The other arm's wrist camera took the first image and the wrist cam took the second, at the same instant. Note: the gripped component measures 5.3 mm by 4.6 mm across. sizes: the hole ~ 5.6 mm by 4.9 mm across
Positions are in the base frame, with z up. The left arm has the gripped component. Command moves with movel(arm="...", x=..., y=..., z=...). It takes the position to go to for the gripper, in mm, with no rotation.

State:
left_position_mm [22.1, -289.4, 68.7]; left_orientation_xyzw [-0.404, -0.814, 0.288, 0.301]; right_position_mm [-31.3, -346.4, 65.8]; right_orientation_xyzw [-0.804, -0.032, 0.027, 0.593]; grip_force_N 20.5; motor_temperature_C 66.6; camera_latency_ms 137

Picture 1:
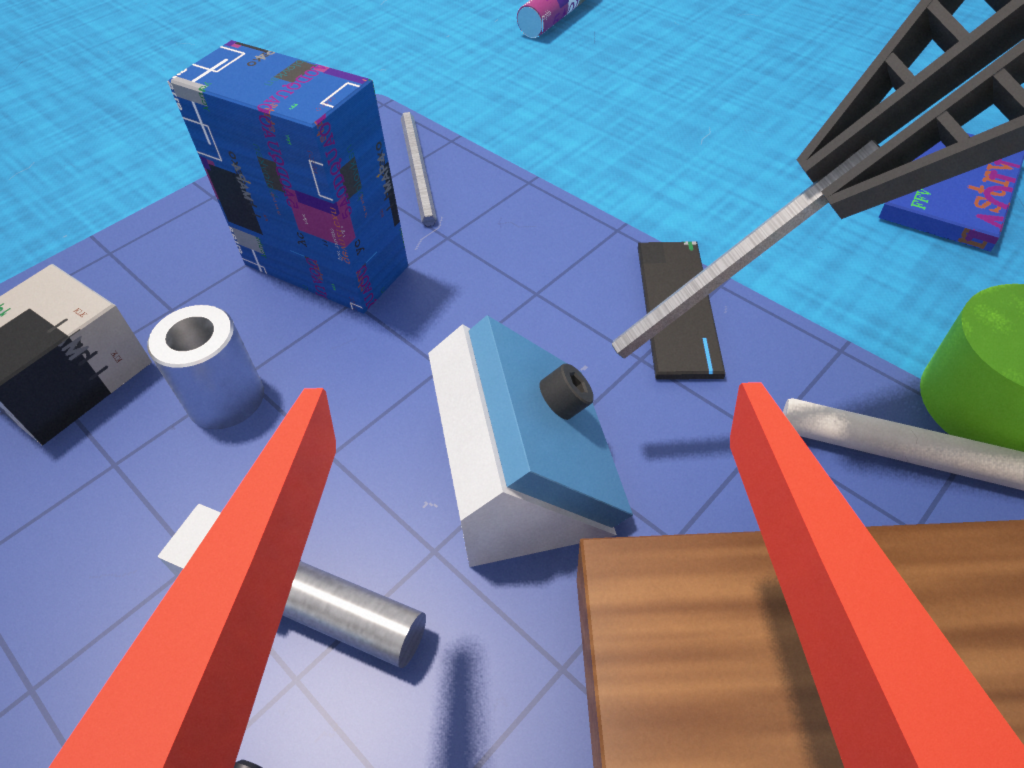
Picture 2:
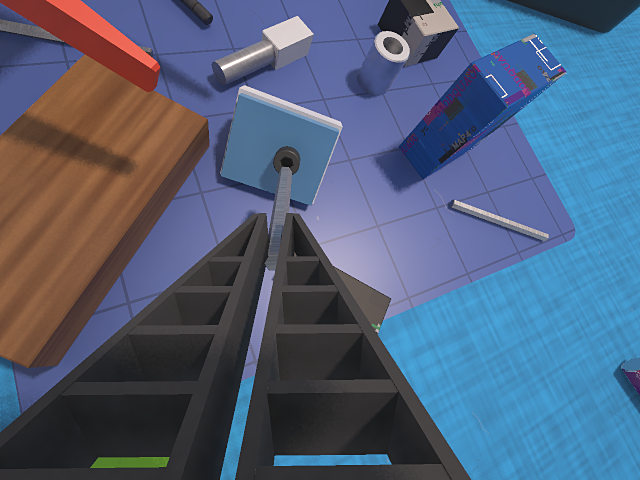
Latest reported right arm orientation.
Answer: [-0.804, -0.032, 0.027, 0.593]
